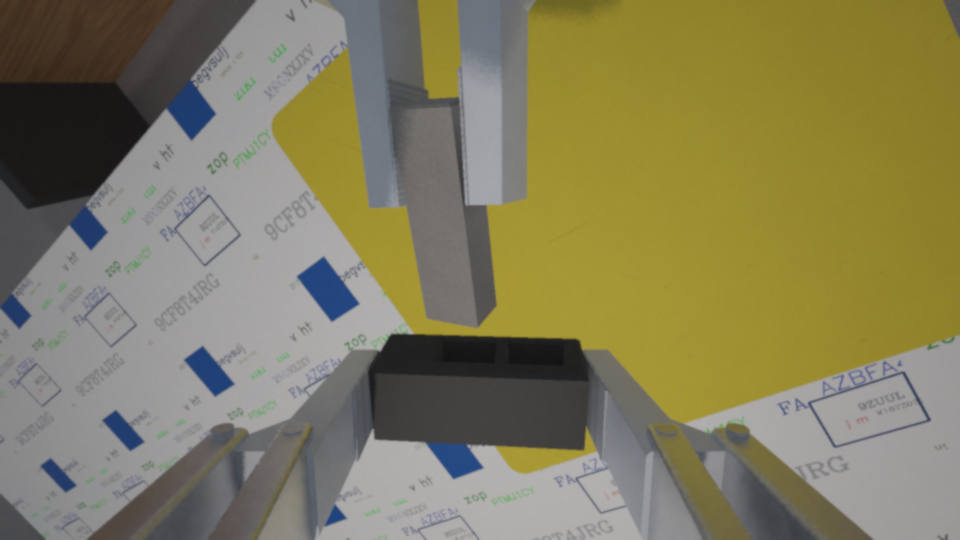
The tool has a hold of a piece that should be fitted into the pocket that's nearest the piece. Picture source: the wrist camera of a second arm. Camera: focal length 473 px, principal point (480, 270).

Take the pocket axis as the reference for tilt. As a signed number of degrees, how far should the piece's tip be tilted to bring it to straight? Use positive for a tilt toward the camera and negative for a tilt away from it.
+6°
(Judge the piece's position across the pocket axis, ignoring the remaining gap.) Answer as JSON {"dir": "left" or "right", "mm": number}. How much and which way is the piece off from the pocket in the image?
{"dir": "left", "mm": 1.2}
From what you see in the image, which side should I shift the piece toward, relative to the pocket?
The right
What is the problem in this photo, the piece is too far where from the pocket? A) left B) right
A
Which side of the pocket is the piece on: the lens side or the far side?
the lens side
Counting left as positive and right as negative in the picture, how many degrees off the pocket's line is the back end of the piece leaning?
5°
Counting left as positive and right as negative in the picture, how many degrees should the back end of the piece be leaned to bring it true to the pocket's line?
-5°
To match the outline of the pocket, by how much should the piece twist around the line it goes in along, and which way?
Anticlockwise, 22°.
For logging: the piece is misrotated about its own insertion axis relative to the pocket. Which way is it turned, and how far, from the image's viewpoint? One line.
clockwise 22 degrees
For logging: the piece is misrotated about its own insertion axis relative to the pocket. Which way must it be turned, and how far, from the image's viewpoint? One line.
counterclockwise 22 degrees
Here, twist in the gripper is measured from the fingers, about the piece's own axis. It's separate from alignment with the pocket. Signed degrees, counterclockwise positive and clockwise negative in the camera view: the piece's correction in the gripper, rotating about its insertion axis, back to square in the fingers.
6°
